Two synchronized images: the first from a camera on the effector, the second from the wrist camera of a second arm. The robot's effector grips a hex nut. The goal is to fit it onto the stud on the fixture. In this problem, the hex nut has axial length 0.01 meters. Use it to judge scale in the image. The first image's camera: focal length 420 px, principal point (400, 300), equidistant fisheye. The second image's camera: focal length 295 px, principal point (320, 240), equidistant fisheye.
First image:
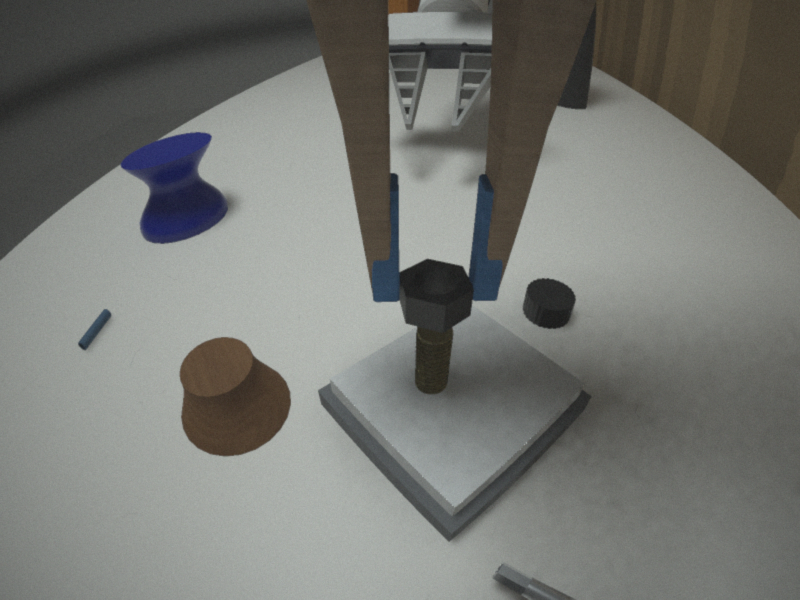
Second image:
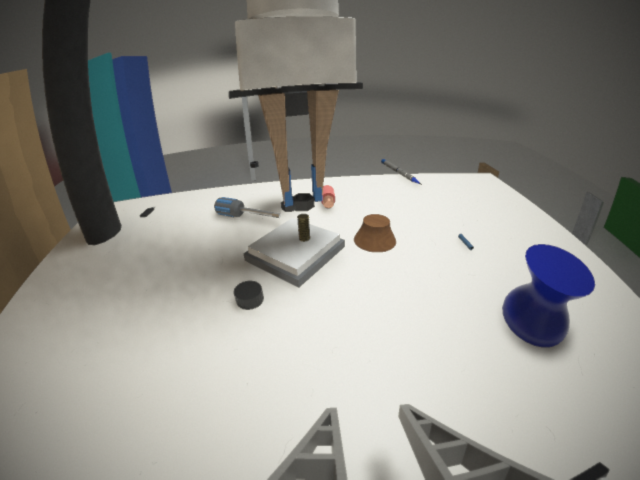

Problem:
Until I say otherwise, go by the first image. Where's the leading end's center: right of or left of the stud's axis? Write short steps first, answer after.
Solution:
Leading end at (434, 307), stud at (435, 330)
Gap along the axis ≈ 9.5 mm
Pushed straight on, it lands at (432, 330)
Its miss has a component of 2.4 px left
Scale that way ≈ 3.21 px/mm
Offset = 2.4 / 3.21 = 0.7 mm
So: left
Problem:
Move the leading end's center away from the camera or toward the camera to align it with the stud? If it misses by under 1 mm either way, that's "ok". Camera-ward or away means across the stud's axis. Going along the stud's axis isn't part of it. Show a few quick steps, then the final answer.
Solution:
The first image: leading end at (434, 307), stud at (435, 330)
The second image: leading end at (303, 206), stud at (303, 216)
Let g be the gap along the axis, d the offset away from the first image's camera, and s the offset to the right in the first image
s ≈ -0.7 mm
In the first image it looks 6.5 mm out along the axis: 0.72 g + 0.7 d = 6.5
In the second image it looks 8.6 mm out along the axis: 0.88 g - 0.47 d - 0.03 s = 8.6
Solving: g = 9.5 mm, d = -0.5 mm
So: ok
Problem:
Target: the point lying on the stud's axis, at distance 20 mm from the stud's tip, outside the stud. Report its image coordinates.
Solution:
(438, 278)
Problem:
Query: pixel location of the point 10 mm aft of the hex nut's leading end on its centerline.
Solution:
(435, 281)
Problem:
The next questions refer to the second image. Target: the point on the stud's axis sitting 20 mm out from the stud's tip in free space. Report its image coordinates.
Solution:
(301, 197)
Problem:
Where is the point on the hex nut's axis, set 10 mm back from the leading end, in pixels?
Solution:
(302, 197)
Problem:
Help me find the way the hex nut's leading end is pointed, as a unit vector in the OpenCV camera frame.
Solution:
[0.03, 0.84, 0.54]
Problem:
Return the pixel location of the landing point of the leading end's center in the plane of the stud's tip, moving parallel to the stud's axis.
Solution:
(303, 215)
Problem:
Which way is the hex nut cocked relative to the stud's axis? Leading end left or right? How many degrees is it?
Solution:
0°
